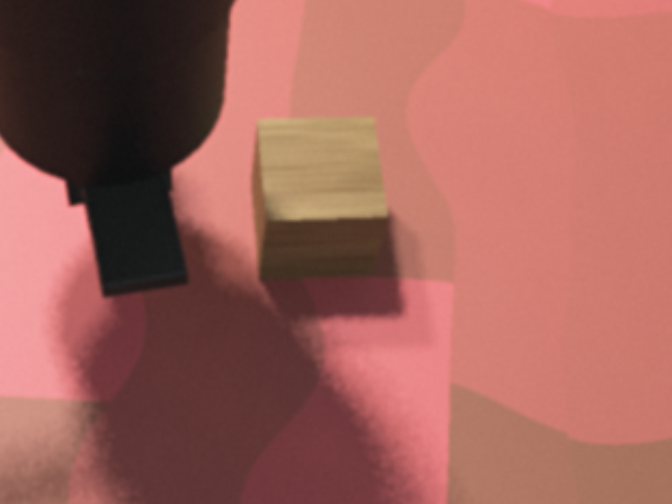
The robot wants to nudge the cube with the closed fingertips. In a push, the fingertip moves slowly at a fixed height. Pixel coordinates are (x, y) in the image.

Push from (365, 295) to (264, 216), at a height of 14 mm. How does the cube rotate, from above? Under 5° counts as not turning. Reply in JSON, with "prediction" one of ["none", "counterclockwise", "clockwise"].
{"prediction": "clockwise"}
